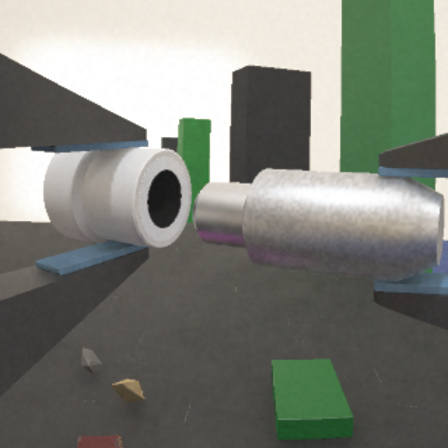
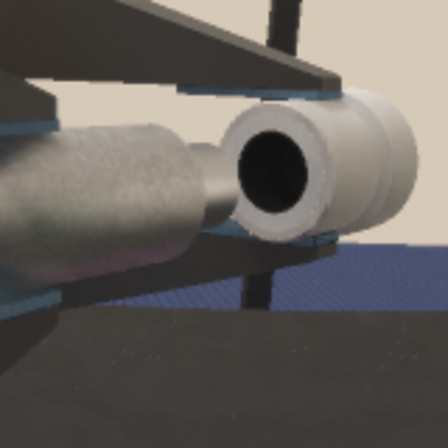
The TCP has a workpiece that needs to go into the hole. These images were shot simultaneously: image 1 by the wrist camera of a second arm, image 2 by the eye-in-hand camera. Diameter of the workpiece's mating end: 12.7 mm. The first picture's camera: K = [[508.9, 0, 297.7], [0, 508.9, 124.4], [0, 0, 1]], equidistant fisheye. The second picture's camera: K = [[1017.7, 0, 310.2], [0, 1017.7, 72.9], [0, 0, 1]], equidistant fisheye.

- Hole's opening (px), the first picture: x=165, y=199
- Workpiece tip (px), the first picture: x=204, y=211
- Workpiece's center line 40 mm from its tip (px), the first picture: x=401, y=227
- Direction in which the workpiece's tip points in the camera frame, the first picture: [-0.93, -0.01, 0.37]
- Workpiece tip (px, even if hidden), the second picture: x=211, y=184
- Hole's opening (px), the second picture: x=272, y=172
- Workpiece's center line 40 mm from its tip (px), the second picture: x=8, y=211
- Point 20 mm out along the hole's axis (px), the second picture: x=194, y=183
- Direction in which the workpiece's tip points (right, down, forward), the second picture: [0.52, 0.01, 0.86]
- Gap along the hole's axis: 12.0 mm
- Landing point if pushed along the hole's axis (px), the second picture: x=256, y=177
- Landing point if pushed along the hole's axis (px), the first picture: x=157, y=205
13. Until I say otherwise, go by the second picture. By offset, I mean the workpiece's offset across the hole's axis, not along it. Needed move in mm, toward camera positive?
3.0 mm
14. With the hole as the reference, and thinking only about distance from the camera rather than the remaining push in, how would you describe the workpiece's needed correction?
Closer to the camera
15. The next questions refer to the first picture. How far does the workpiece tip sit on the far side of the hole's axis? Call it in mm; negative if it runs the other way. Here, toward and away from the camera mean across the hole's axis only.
-2.6
